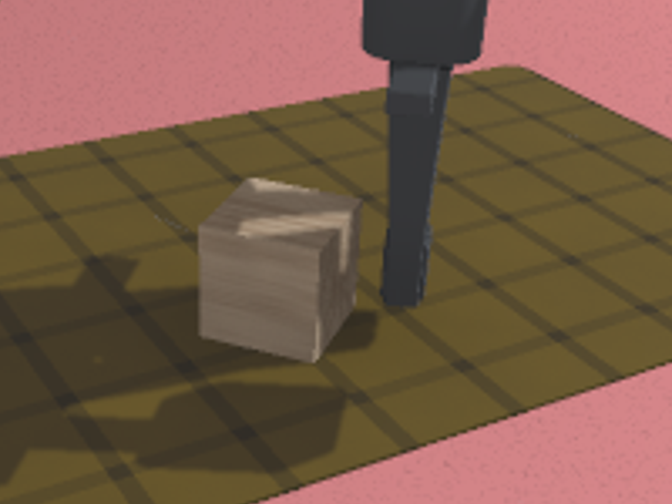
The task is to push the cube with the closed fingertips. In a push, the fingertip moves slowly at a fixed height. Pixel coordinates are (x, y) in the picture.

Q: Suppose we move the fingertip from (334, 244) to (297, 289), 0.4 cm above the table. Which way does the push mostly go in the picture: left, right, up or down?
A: down

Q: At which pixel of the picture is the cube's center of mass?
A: (281, 268)

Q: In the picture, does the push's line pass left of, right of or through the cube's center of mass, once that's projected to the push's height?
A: Through it

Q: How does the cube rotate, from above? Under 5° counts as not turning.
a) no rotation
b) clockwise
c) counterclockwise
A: a
